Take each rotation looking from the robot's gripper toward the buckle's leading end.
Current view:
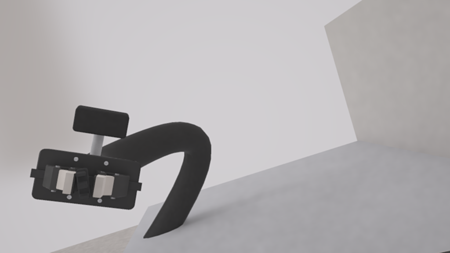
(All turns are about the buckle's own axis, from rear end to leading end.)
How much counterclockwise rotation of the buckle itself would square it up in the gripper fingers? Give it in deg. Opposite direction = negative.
17
